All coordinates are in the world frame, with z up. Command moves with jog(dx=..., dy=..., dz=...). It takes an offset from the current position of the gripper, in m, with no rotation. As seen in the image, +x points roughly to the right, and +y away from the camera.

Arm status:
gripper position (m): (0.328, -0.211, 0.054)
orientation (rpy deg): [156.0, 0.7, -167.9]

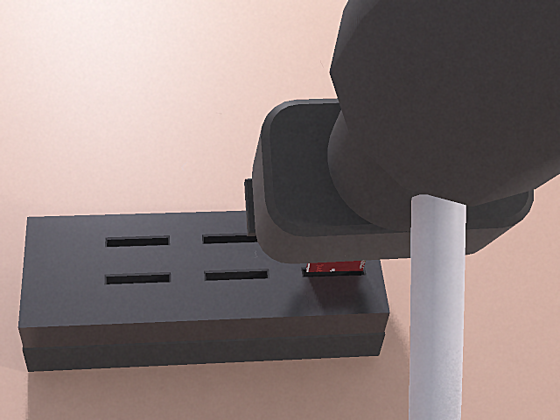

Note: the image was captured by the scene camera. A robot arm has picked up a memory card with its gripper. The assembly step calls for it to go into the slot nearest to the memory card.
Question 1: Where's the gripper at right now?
(0.328, -0.211, 0.054)
